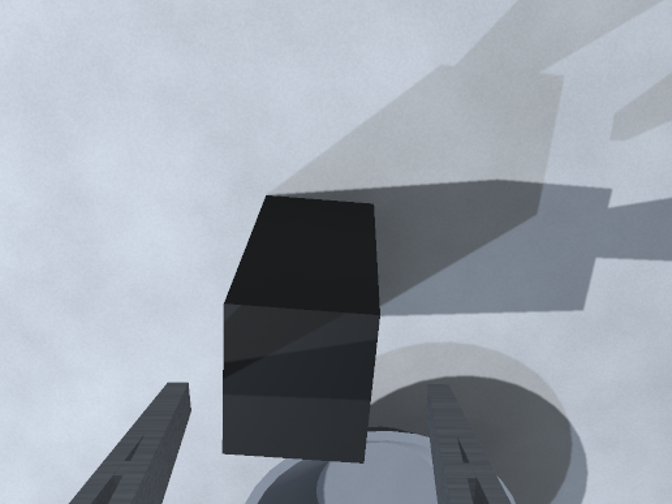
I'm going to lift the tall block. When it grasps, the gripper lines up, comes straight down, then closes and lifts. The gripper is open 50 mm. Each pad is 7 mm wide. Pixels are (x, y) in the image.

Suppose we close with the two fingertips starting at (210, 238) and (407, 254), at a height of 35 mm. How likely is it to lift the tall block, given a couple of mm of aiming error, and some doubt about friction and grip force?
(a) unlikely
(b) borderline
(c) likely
c
